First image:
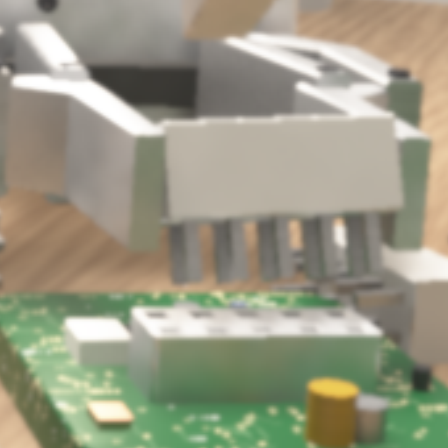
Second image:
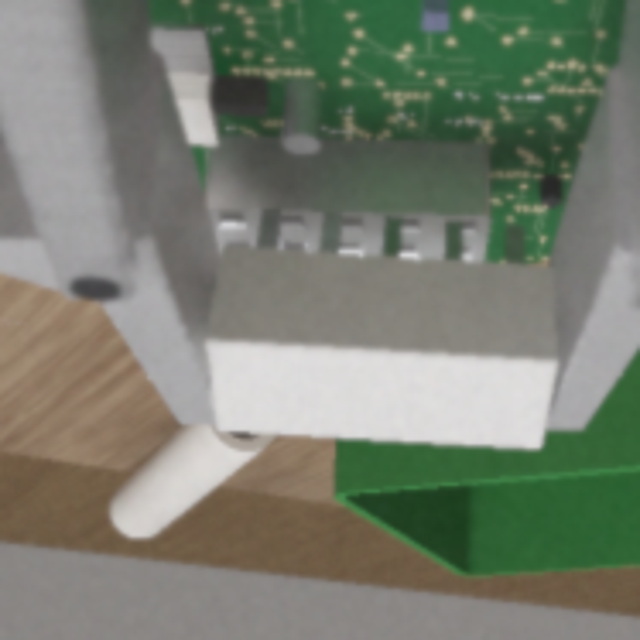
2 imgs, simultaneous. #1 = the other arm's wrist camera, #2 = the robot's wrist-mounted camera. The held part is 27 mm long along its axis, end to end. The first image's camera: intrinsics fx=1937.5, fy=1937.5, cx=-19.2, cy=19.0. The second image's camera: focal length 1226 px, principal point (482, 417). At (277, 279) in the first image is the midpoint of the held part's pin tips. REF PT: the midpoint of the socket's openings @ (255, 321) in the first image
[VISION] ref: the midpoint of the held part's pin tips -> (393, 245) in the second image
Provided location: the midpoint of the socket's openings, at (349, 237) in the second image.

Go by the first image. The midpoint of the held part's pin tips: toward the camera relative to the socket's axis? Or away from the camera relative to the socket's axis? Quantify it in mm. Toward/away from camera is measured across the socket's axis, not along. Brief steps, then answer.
The first image: leading end at (277, 279), socket at (255, 321)
The second image: leading end at (393, 245), socket at (349, 237)
Let g be the gap along the axis, d the offset away from the first image's camera, and s the offset to the right in the first image
s ≈ 3.0 mm
In the first image it looks 7.4 mm out along the axis: 0.96 g + 0.28 d = 7.4
In the second image it looks 0.8 mm out along the axis: 0.89 g - 0.42 d + 0.14 s = 0.8
Solving: g = 4.9 mm, d = 9.5 mm
Answer: 9.5 mm away

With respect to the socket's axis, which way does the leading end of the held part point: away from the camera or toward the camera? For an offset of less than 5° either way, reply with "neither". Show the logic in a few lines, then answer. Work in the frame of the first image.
If it were straight, the held part would be seen about 75° from end-on
It's seen about 93° from end-on
Its rear end leans 93 - 75 = 18° away from the camera, so its leading end points toward the camera
Answer: Toward

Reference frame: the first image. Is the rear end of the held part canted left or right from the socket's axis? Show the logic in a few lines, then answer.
Leading end at (277, 279)
20 mm back along its center line: (266, 162)
If it were straight, that would be at (286, 164)
The difference has a component of 19.3 px left
At about 5.95 px/mm, that's 19.3 / 5.95 = 3.2 mm
Its rear end leans asin(3.2 / 20) = 9° that way, so its leading end points right
Answer: Left
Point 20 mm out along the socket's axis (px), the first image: (264, 203)
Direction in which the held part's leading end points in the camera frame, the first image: [0.06, 0.98, -0.19]
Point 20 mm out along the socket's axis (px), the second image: (346, 369)
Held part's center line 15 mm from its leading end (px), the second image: (386, 328)
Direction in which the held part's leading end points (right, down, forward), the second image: [0.01, -0.79, 0.62]
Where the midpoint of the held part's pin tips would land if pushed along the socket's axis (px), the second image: (393, 212)
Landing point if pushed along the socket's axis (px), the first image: (275, 307)

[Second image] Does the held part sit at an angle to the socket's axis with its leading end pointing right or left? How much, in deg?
3° right

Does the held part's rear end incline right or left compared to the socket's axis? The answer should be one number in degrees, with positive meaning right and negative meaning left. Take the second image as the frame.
-3
